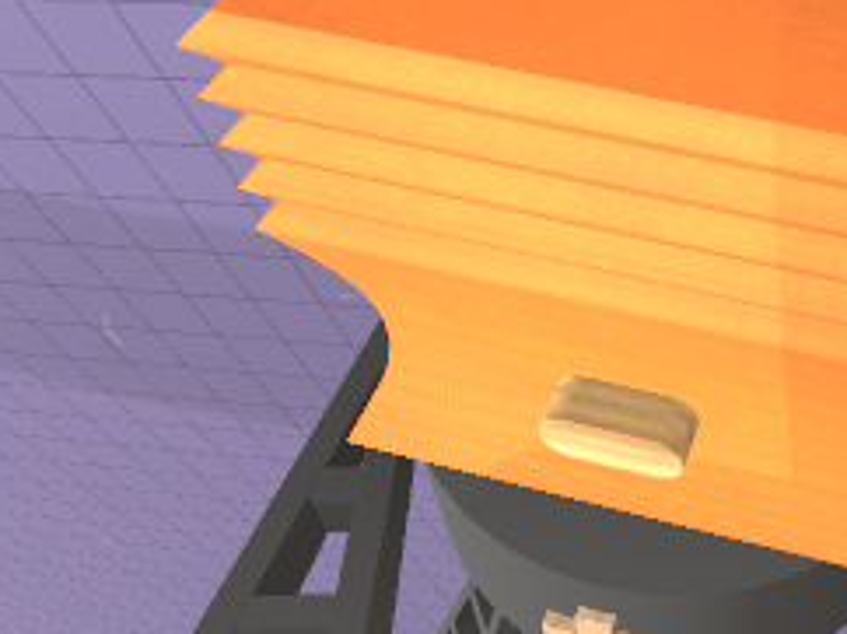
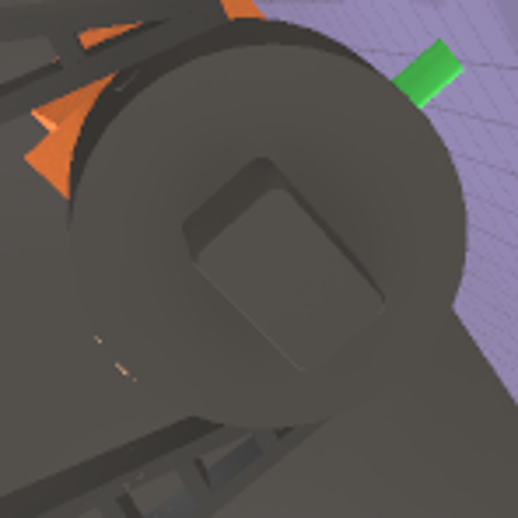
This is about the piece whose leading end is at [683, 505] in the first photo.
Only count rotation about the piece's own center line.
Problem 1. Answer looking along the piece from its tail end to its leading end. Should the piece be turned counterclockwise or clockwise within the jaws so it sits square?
counterclockwise
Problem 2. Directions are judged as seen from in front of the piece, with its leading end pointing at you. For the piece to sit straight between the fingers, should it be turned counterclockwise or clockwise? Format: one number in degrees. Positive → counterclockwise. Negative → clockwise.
-18
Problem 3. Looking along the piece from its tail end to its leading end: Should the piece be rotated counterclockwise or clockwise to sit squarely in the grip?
counterclockwise
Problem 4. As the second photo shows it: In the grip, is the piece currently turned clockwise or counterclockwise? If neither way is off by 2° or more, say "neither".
counterclockwise
